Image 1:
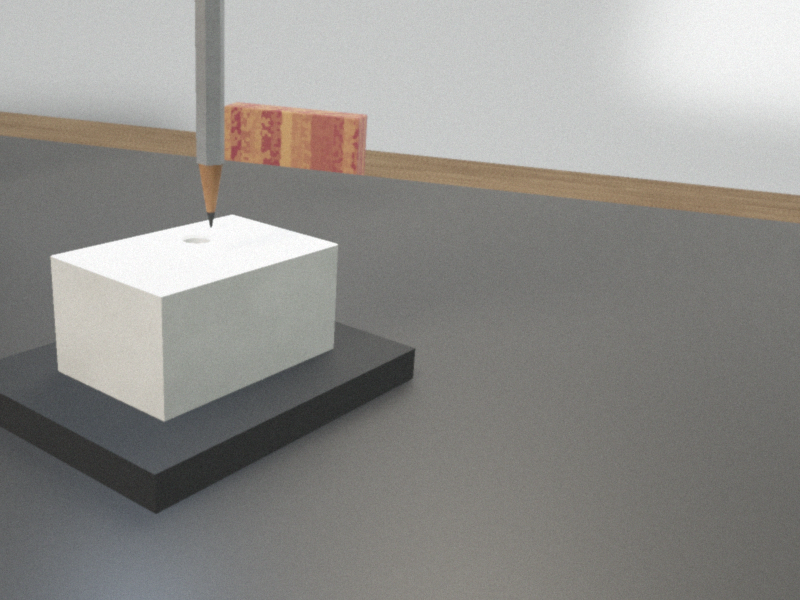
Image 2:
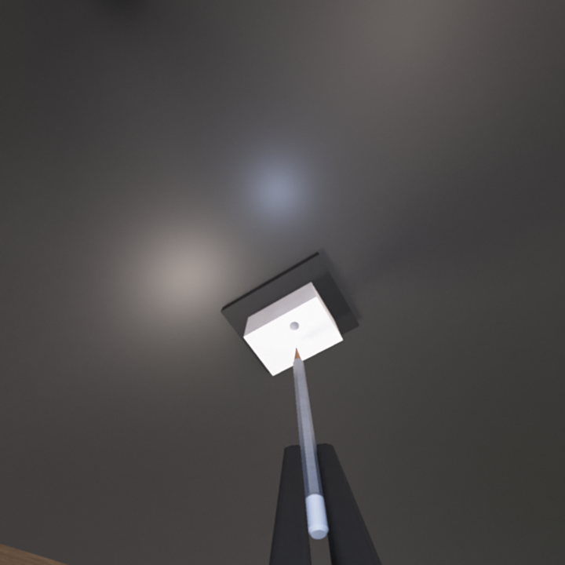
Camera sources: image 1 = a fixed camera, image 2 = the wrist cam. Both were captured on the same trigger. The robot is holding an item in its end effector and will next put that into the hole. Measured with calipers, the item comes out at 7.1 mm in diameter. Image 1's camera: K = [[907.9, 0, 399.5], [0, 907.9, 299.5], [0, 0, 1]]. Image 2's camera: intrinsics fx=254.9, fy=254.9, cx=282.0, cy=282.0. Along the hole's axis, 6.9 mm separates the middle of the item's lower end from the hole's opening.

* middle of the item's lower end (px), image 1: (211, 227)
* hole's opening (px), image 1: (196, 239)
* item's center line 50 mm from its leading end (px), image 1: (209, 24)
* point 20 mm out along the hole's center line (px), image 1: (196, 166)
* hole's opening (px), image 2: (294, 326)
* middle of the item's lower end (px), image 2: (296, 347)
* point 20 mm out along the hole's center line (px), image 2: (296, 341)
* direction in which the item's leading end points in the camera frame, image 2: [-0.02, -0.34, 0.94]
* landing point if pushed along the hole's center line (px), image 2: (295, 342)
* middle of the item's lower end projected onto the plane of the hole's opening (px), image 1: (211, 253)
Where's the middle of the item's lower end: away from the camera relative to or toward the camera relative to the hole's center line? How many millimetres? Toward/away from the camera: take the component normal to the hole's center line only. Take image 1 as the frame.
toward, 13.0 mm
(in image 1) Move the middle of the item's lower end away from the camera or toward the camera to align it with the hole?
away
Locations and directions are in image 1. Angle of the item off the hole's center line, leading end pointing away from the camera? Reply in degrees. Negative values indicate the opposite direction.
0
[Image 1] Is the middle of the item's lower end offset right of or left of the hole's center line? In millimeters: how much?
right, 3.7 mm
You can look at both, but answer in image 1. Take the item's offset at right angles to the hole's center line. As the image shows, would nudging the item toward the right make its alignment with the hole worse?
Yes
